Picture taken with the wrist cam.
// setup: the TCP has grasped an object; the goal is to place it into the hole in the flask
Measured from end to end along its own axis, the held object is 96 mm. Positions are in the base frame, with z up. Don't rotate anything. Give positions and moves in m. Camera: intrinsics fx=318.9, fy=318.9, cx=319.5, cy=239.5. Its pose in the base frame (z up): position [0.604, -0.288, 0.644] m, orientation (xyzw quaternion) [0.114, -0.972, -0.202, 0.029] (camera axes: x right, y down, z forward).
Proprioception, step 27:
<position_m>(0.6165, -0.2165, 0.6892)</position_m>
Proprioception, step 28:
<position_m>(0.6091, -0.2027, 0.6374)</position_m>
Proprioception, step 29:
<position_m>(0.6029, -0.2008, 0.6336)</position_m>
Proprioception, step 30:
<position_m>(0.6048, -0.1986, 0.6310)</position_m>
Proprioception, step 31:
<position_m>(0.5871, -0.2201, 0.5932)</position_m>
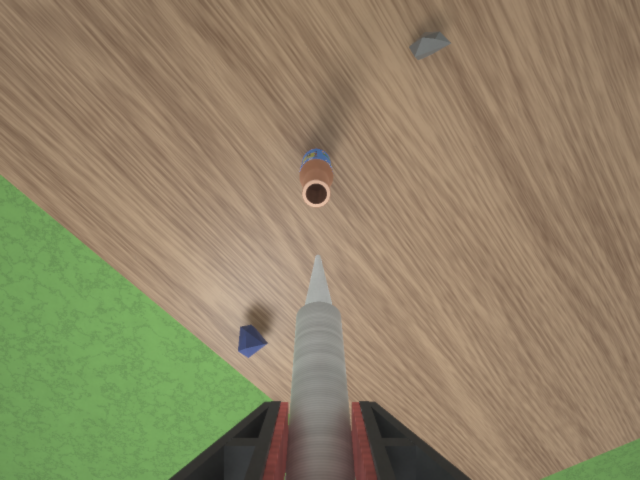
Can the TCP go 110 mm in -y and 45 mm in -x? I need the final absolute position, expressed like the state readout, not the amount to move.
(0.5421, -0.3301, 0.5932)
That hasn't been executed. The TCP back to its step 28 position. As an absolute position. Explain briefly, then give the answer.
Now at (0.5871, -0.2201, 0.5932)
Move by (0.0220, 0.0174, 0.0442)
x: 0.5871 + 0.0220 = 0.6091
y: -0.2201 + 0.0174 = -0.2027
z: 0.5932 + 0.0442 = 0.6374
Answer: (0.6091, -0.2027, 0.6374)
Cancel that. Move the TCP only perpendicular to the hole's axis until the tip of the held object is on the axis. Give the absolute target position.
(0.5893, -0.2263, 0.5932)
